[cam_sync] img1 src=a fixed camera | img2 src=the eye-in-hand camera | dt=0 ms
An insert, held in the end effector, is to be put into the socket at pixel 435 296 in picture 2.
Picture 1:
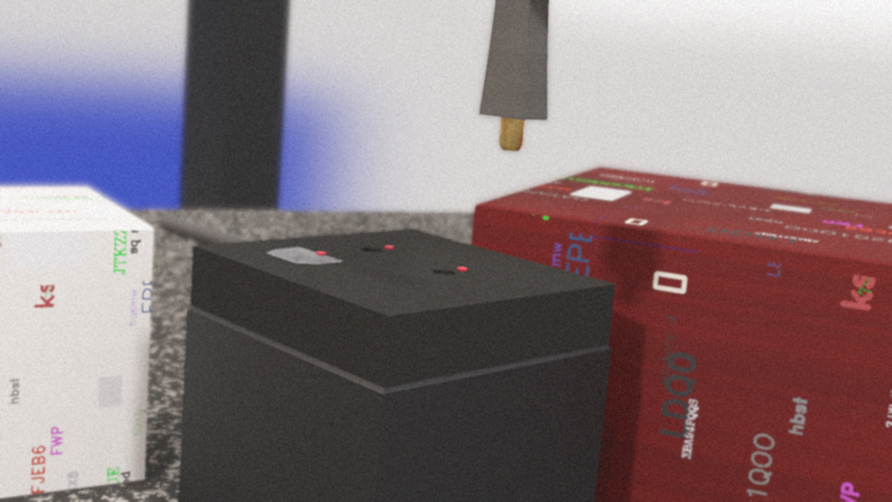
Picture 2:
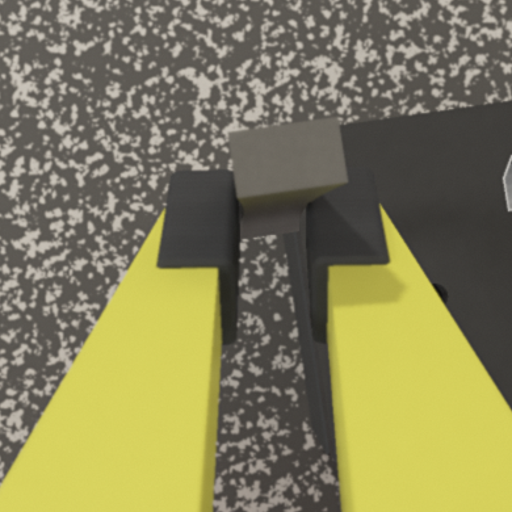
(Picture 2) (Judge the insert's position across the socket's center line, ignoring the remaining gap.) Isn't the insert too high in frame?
Yes
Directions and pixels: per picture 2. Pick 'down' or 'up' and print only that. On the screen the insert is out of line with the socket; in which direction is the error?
up
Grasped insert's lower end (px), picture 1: [510, 150]
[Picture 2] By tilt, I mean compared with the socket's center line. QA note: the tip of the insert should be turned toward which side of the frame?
Right
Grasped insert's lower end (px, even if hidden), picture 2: [259, 219]
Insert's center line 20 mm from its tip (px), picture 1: [519, 34]
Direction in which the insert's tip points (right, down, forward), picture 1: [-0.07, 0.98, 0.16]
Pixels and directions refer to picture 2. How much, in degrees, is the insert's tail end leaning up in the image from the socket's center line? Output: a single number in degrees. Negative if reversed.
0
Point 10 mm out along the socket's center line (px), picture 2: [445, 295]
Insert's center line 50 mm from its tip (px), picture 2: [279, 176]
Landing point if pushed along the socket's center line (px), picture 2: [258, 234]
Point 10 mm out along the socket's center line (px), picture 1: [448, 224]
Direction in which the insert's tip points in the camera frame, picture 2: [-0.04, 0.06, 1.00]
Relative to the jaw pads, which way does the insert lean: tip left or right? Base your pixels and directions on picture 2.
Left
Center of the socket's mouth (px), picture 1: [444, 272]
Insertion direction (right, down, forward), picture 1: [-0.08, 0.98, 0.19]
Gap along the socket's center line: 0.030 m
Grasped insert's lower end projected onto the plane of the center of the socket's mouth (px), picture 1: [494, 315]
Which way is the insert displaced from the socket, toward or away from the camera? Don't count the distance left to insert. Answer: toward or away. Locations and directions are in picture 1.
toward
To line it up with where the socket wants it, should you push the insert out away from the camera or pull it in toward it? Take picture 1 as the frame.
Push out
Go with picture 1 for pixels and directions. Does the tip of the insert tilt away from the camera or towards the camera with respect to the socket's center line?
Towards
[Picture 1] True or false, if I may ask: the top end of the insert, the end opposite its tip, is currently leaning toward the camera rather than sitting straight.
False
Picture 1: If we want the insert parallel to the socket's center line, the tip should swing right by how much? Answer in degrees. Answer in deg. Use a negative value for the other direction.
-1
